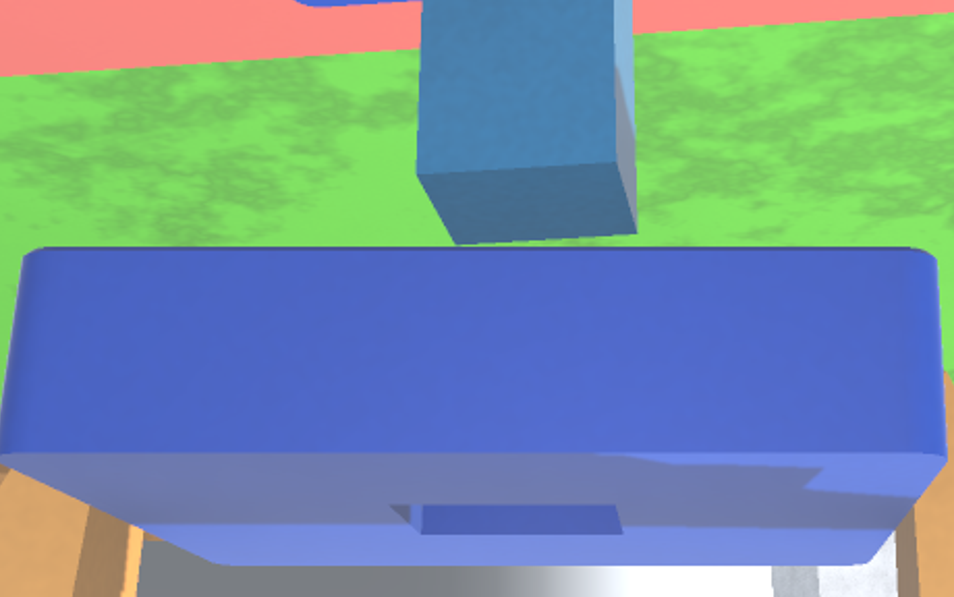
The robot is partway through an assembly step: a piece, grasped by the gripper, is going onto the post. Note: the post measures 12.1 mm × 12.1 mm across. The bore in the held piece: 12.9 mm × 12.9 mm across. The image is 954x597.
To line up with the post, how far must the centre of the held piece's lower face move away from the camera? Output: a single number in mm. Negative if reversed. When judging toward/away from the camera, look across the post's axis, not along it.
-2.8
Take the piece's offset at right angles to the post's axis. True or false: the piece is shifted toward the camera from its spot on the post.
False
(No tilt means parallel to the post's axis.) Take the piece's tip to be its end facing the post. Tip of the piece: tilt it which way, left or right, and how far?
2° to the left
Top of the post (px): [531, 205]
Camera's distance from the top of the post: 11.2 cm
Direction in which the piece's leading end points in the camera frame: [0.00, -0.93, 0.37]
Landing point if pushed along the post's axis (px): [520, 222]
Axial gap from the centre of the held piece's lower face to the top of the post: 8.6 mm
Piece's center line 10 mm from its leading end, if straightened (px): [518, 512]
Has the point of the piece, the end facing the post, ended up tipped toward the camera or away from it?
Toward the camera
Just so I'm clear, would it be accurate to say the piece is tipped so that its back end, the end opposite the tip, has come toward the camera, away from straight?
No
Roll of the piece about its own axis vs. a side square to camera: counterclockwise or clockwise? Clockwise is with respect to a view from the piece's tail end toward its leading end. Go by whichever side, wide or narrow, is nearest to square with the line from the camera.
Counterclockwise
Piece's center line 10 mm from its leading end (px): [513, 515]
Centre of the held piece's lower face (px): [519, 351]
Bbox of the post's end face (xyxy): [415, 161, 637, 245]
